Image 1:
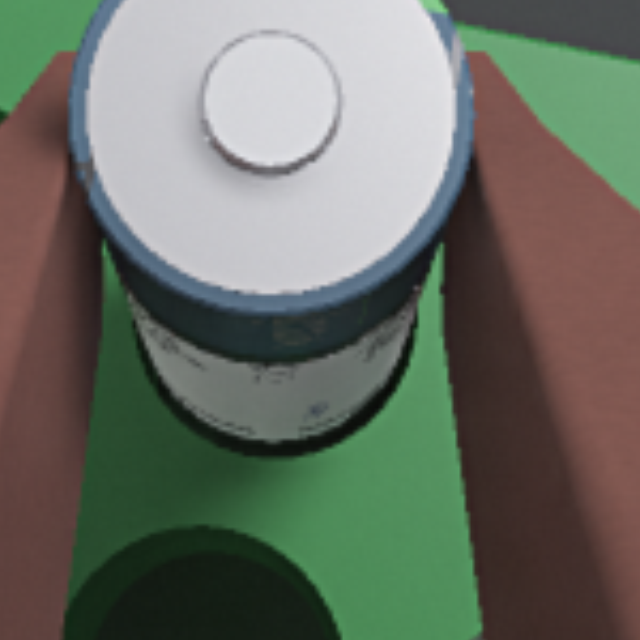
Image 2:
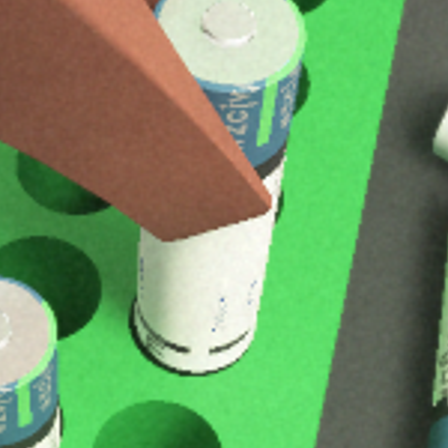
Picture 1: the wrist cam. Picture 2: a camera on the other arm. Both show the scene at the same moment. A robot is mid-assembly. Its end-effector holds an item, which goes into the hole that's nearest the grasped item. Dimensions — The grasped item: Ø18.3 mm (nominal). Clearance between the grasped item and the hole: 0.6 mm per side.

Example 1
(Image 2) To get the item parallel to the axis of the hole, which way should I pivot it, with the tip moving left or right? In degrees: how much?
left, 0.1°

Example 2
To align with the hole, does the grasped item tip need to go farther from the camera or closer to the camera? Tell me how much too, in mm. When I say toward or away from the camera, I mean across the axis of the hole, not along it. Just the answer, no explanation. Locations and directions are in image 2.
closer, 0.1 mm

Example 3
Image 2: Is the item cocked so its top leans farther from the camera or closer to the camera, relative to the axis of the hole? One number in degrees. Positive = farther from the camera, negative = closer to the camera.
0.2
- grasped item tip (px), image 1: [274, 301]
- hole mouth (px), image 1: [275, 309]
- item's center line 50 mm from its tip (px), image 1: [272, 166]
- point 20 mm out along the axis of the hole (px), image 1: [275, 265]
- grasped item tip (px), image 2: [195, 320]
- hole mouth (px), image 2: [192, 321]
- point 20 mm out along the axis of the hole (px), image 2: [200, 248]
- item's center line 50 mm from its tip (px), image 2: [219, 111]
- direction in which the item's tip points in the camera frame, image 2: [-0.07, 0.44, 0.89]
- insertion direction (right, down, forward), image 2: [-0.07, 0.44, 0.90]
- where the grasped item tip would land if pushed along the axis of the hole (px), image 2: [195, 321]
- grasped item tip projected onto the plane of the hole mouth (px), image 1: [274, 301]

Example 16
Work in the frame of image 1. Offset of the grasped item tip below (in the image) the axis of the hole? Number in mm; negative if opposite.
-0.5
